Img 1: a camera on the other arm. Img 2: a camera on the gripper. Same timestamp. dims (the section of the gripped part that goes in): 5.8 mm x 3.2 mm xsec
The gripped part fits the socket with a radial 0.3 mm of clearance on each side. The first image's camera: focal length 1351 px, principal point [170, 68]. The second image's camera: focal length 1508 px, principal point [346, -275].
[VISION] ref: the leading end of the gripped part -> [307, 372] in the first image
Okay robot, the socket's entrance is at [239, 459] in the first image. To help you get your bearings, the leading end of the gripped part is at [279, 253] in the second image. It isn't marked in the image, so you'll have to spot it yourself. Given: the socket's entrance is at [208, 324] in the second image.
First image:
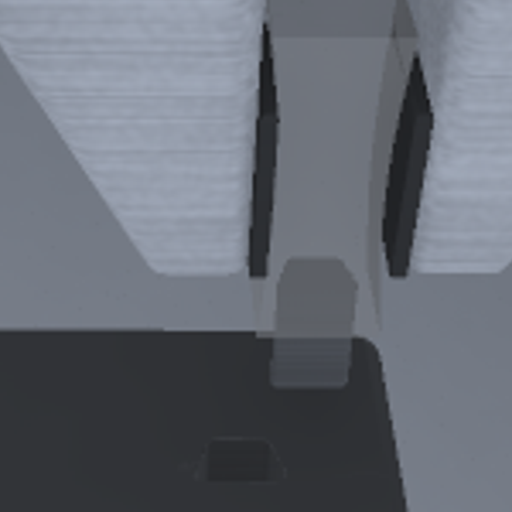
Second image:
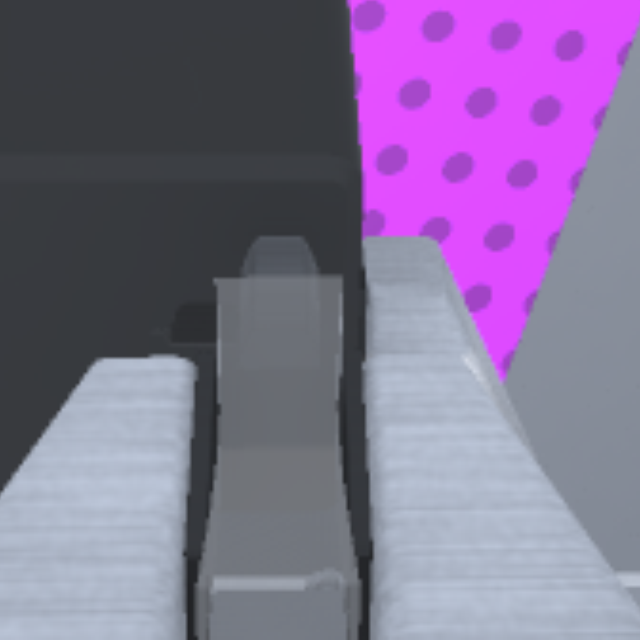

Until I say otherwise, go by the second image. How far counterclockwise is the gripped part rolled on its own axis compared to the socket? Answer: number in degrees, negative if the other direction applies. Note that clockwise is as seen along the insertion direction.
+0.6
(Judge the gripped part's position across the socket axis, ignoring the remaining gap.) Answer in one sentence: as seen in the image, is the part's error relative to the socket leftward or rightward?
Its error is rightward.
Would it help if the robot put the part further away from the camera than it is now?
Yes
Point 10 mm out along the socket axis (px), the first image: [245, 359]
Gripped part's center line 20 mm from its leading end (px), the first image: [325, 162]
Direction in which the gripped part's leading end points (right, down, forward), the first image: [-0.01, 0.84, 0.55]
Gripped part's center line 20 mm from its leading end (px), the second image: [278, 461]
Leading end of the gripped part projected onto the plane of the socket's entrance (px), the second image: [279, 243]
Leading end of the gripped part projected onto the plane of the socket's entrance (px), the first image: [306, 383]
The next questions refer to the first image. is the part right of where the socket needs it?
yes
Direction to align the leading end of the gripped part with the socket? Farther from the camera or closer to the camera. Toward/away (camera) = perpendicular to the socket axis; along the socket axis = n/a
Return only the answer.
Closer
